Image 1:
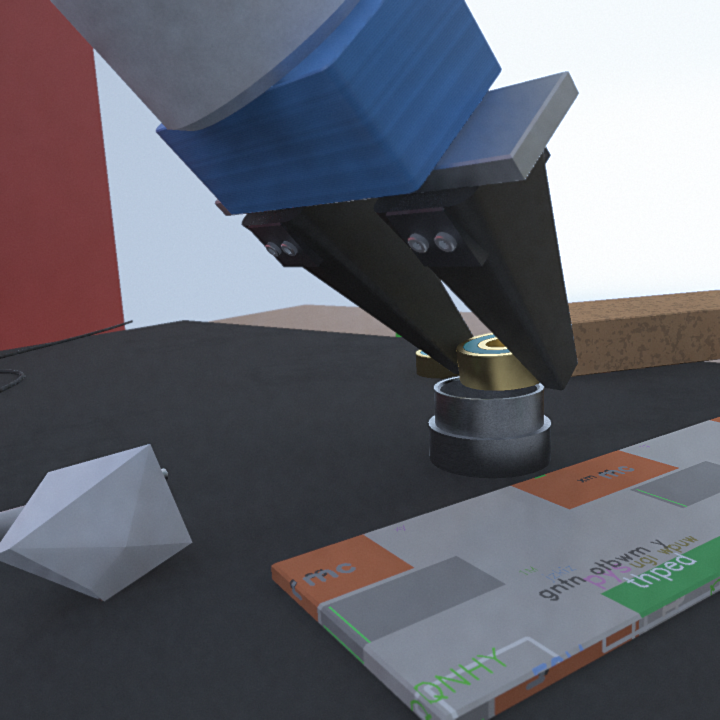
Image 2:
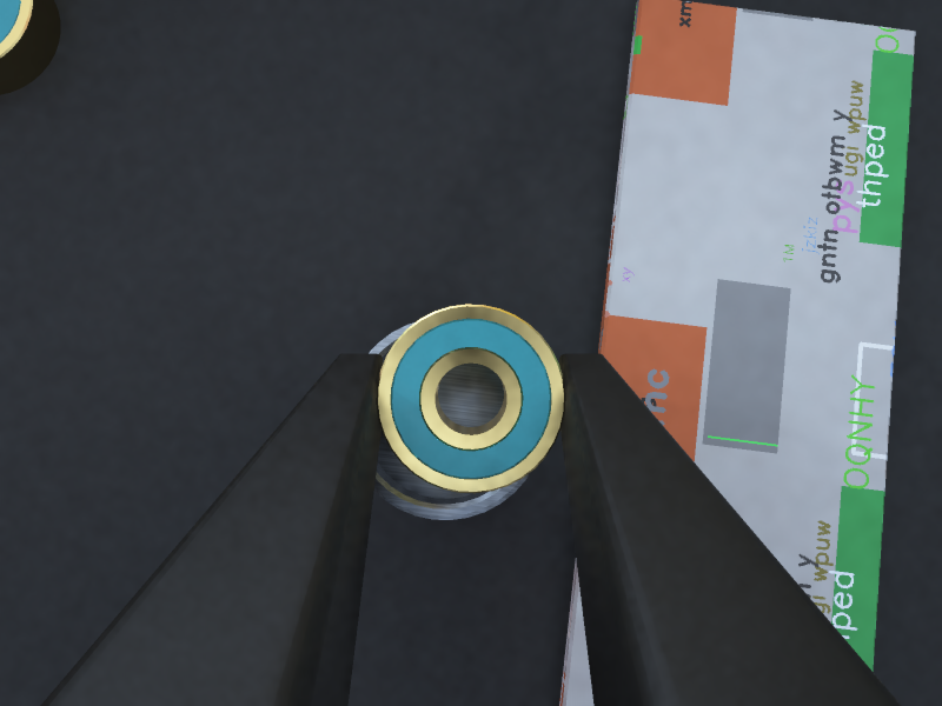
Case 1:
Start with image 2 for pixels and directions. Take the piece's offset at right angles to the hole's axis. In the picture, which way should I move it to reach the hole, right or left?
left
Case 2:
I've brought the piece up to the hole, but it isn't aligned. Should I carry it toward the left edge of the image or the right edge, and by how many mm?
The left edge, 4 mm
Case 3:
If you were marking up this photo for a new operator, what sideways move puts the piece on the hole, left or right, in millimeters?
Left, 4 mm
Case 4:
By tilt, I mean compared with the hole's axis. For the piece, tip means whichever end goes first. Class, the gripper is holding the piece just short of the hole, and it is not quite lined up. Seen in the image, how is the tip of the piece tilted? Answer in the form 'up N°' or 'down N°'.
up 7°
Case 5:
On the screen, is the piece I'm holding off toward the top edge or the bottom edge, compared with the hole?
top
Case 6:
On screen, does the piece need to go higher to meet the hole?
No
